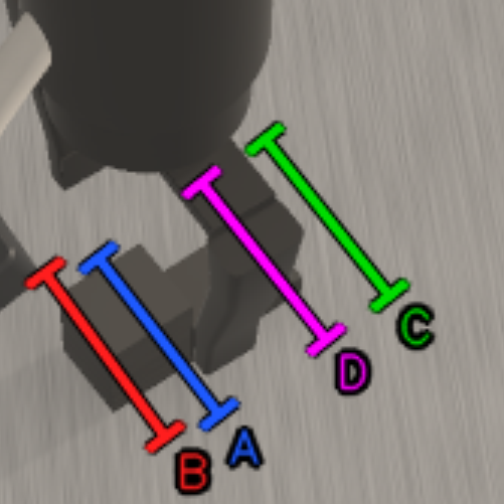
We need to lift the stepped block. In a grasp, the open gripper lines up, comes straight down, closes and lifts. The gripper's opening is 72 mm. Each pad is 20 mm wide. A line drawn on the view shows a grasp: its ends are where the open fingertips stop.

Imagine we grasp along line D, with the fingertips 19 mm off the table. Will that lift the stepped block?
No
